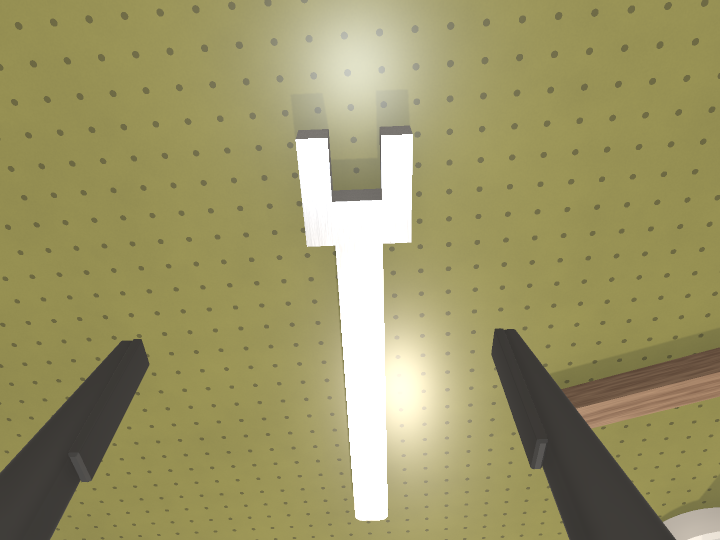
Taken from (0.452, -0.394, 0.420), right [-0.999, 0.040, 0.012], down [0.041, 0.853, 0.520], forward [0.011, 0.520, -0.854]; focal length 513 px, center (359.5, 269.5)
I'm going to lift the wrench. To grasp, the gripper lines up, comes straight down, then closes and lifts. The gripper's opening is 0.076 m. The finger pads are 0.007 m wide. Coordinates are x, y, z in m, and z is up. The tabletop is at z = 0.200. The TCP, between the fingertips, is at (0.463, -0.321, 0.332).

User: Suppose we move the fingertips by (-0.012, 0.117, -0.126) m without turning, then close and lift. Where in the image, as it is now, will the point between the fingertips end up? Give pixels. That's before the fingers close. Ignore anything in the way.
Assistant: (370, 361)

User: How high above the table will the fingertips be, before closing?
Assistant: 0.006 m

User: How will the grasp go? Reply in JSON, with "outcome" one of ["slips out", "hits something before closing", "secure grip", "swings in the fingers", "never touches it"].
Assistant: {"outcome": "secure grip"}

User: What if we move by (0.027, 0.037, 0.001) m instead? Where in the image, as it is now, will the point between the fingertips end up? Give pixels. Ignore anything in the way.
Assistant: (224, 463)

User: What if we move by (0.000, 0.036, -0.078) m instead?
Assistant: (338, 287)

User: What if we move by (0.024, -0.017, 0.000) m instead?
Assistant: (196, 283)
